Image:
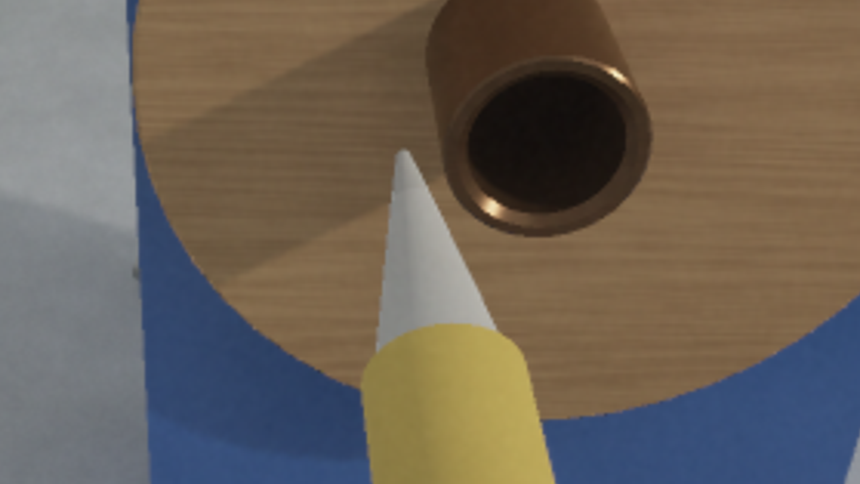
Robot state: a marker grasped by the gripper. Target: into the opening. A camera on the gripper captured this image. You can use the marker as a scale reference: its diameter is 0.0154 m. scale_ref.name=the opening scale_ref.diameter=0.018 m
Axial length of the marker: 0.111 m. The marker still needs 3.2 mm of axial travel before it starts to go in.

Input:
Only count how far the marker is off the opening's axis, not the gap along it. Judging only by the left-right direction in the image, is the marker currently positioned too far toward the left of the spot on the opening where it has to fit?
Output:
Yes
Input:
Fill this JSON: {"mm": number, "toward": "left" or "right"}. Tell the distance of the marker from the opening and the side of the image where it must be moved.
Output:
{"mm": 15.6, "toward": "right"}
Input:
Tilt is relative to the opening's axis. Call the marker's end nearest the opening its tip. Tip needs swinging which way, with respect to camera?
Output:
Away from the camera.
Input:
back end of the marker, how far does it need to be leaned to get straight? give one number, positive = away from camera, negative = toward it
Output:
-9°
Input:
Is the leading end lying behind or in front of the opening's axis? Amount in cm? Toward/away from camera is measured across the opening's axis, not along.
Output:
in front, 0.54 cm
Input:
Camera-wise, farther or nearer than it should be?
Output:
Nearer
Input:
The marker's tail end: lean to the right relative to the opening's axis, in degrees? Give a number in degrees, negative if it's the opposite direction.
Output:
+1
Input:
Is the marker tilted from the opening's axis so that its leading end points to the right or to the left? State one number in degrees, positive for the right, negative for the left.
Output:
-1
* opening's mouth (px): (547, 151)
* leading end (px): (403, 155)
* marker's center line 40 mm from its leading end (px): (452, 428)
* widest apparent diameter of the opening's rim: 163 px
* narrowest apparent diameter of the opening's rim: 136 px
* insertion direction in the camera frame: [0.04, -0.55, 0.84]
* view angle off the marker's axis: 38 degrees
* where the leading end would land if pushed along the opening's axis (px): (401, 142)
